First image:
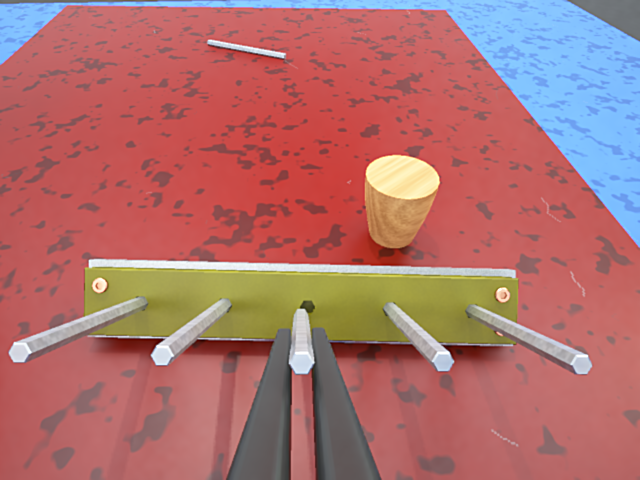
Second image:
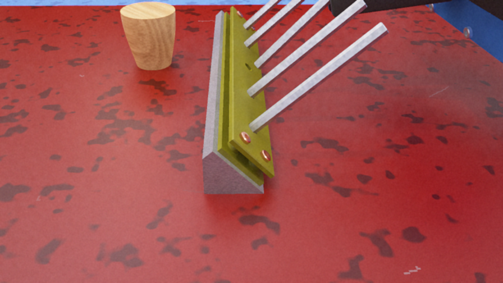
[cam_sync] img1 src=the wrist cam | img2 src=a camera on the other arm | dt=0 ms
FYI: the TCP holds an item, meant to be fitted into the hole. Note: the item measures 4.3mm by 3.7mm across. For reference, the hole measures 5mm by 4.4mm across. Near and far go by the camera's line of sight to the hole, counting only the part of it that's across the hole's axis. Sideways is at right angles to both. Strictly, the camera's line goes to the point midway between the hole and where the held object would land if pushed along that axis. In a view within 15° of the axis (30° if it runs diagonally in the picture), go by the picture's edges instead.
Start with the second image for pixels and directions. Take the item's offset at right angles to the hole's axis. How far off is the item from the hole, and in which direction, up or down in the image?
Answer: 2.3 mm down
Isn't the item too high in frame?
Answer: No
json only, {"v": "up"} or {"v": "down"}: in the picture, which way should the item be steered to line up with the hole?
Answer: {"v": "up"}
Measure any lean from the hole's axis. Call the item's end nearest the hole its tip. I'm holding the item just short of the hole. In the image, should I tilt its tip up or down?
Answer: Up
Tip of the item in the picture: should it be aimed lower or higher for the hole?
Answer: higher
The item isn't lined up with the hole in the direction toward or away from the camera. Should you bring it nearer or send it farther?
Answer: Farther
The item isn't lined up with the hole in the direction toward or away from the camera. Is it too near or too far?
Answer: Too near
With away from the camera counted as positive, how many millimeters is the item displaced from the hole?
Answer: -1.2 mm
